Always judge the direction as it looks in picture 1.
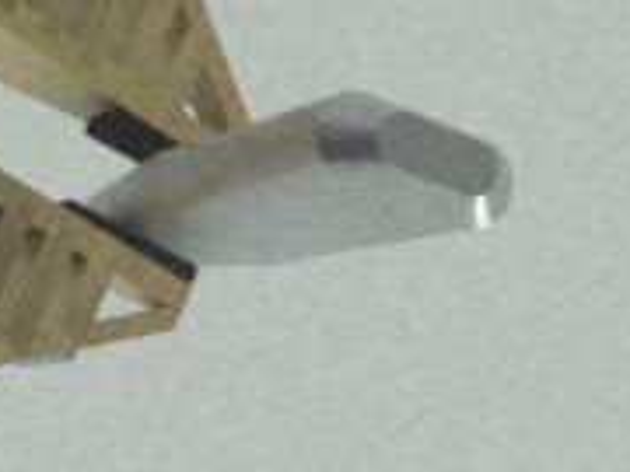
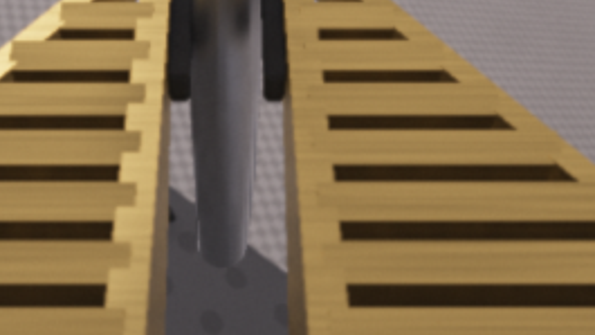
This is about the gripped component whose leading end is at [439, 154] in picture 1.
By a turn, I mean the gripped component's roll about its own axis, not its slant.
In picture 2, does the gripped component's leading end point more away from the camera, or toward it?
away
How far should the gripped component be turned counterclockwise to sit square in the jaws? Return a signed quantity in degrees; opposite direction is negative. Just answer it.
-8
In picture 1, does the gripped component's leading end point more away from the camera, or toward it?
toward
